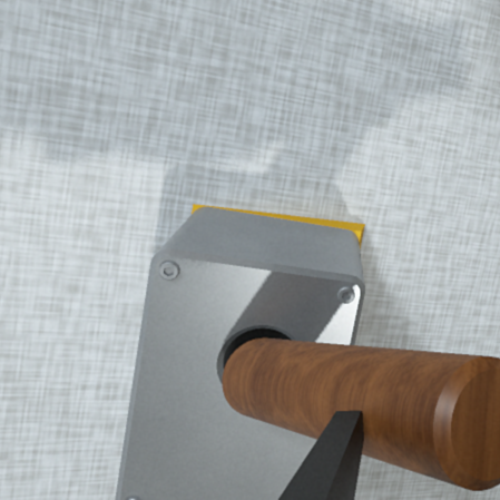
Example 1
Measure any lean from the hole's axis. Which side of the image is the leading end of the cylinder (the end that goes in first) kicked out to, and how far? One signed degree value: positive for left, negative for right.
22°
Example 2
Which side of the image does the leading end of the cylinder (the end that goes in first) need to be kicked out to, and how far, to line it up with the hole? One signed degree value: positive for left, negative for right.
-22°
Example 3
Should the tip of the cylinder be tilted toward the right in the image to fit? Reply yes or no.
yes
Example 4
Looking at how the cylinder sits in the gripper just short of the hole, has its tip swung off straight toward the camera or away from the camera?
Its tip has swung 25° away from the camera.
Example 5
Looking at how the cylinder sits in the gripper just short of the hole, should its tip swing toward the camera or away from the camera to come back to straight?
Its tip should swing 25° toward the camera.
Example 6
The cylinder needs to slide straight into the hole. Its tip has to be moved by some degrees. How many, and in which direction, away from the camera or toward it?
25 degrees, toward the camera.
